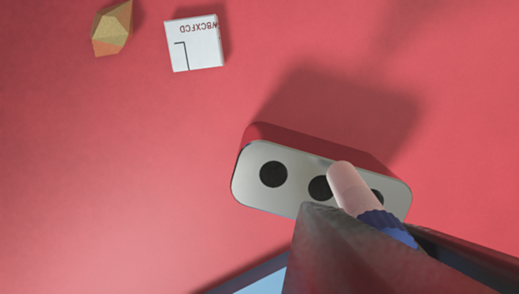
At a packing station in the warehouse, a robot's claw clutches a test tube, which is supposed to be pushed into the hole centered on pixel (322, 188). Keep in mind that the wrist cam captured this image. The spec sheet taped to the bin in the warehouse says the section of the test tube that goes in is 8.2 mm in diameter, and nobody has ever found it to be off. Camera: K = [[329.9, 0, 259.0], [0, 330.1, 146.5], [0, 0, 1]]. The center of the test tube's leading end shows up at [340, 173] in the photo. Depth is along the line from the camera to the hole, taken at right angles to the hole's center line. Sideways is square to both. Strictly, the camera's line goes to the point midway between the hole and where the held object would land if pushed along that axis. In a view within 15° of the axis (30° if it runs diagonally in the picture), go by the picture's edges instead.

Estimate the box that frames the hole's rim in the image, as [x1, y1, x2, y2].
[307, 174, 336, 201]
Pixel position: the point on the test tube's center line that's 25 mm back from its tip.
[363, 213]
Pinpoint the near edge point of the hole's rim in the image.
[315, 176]
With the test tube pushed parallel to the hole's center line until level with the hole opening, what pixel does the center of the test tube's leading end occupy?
[334, 164]
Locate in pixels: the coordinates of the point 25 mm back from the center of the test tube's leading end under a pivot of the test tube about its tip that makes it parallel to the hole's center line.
[368, 212]
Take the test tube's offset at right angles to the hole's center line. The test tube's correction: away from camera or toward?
Away from the camera.
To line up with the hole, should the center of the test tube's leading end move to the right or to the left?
Left
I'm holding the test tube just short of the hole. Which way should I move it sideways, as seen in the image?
Left.
